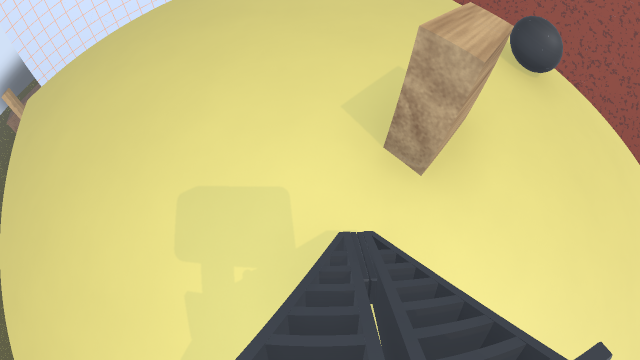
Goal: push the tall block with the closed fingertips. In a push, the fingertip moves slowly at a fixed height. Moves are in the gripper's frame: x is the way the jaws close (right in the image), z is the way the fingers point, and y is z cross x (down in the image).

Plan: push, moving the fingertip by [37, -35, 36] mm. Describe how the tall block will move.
It slides along with almost no turn.

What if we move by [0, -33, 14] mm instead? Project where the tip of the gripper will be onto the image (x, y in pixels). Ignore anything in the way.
[354, 153]

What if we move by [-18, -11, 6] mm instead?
[309, 213]
